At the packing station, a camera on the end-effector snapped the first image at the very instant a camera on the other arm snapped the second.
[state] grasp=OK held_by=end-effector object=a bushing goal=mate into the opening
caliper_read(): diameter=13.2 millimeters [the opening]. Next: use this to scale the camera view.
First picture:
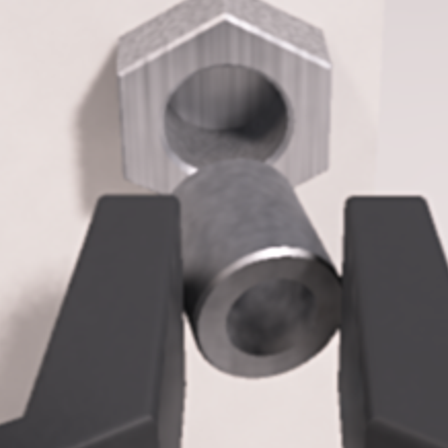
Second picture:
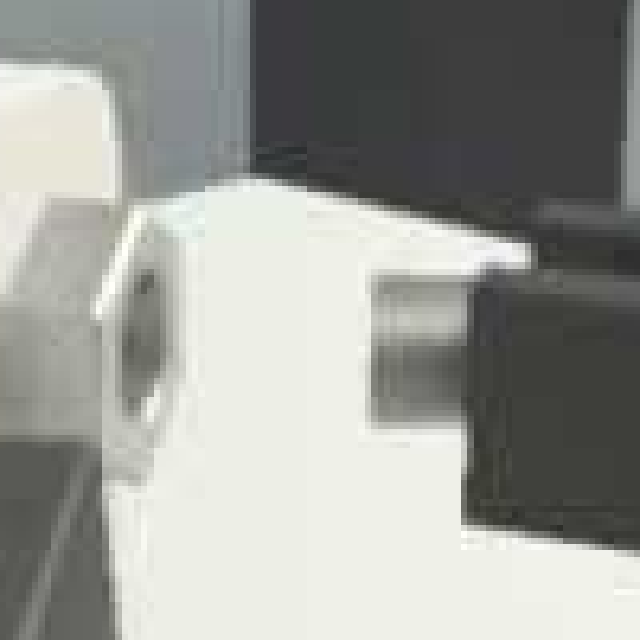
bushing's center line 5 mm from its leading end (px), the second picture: [432, 351]
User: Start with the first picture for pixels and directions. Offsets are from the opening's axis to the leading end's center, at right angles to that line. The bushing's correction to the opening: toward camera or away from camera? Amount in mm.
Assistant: Away from camera, 2 mm.
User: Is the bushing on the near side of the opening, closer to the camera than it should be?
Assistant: Yes
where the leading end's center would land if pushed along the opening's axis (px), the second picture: [141, 330]
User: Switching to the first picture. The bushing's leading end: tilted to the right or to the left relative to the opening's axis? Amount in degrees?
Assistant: left, 11°
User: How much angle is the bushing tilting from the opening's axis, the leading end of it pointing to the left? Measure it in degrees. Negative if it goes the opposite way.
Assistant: 11
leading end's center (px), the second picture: [372, 350]
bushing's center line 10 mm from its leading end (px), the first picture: [258, 287]
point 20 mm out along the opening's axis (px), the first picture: [238, 236]
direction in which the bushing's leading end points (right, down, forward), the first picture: [-0.26, -0.44, 0.86]
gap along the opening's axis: 20 mm
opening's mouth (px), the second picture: [145, 347]
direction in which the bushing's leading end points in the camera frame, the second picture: [-1.00, -0.02, -0.03]
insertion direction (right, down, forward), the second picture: [-0.99, -0.07, 0.15]
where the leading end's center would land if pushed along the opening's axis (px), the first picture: [217, 109]
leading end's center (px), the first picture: [228, 220]
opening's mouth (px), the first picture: [226, 124]
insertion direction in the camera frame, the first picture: [-0.08, -0.46, 0.89]
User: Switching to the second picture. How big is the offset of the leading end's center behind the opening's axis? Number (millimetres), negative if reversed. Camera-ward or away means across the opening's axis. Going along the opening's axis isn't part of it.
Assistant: -1
